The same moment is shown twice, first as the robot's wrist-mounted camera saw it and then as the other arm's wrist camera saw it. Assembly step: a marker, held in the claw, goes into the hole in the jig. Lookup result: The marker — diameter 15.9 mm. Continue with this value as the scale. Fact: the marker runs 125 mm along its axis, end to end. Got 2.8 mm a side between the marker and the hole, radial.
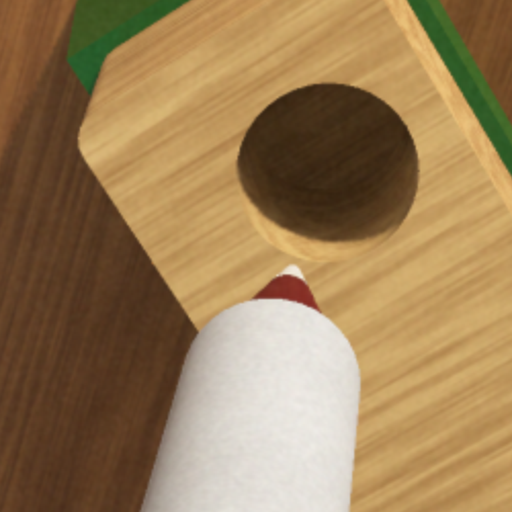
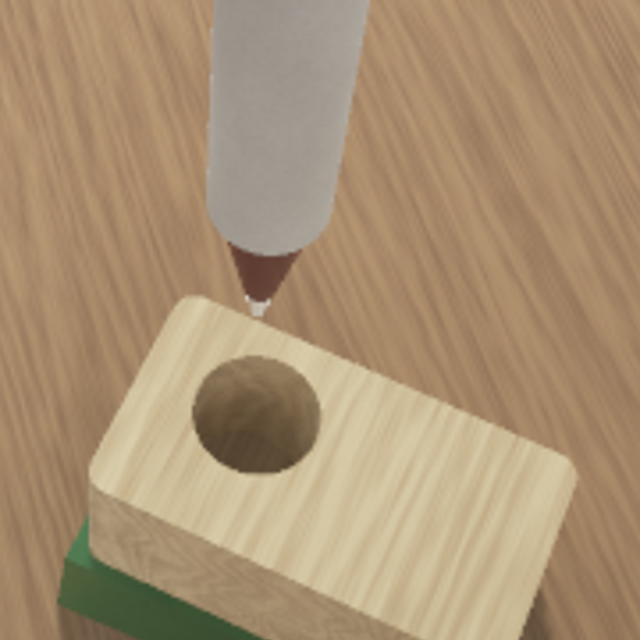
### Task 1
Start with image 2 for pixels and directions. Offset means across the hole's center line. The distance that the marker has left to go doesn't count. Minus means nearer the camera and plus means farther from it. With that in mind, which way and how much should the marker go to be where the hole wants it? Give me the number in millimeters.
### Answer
+2.5 mm
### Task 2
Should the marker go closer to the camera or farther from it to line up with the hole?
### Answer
Farther
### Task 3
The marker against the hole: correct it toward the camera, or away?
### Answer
away
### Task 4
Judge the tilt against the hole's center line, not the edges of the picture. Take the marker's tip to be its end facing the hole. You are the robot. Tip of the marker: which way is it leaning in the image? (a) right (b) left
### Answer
a
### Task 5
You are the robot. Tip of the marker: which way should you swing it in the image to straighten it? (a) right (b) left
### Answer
b
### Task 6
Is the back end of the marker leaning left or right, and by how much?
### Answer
Left, 2°
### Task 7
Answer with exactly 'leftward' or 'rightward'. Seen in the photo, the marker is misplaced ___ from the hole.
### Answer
leftward
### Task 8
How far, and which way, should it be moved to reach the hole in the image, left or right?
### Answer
3.2 mm right
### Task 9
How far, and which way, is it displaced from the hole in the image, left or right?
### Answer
3.2 mm left
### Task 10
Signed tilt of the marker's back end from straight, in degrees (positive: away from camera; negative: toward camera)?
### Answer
-2°
